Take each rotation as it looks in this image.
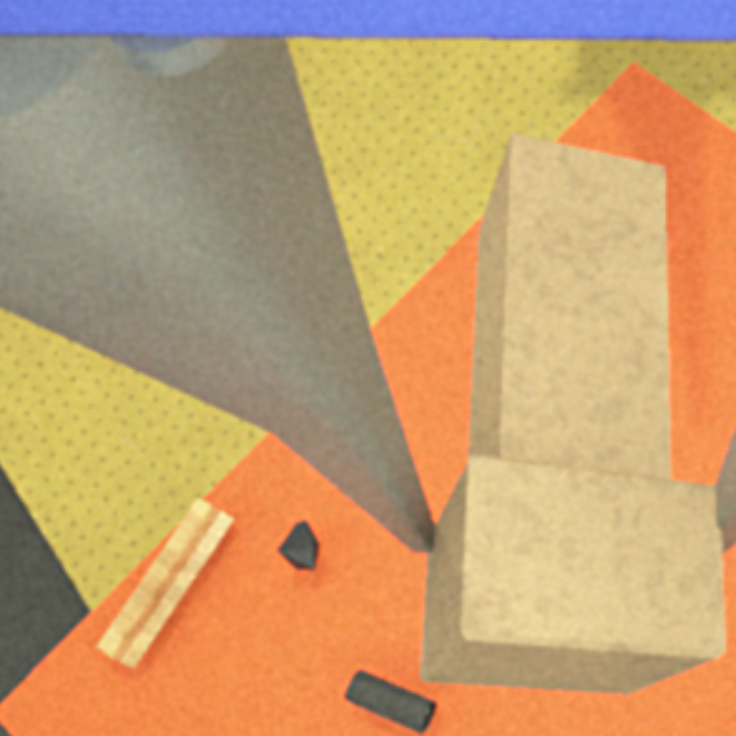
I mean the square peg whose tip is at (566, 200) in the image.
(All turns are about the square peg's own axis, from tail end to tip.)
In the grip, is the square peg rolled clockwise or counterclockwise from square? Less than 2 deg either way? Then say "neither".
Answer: Clockwise
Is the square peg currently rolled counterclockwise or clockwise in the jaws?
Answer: Clockwise
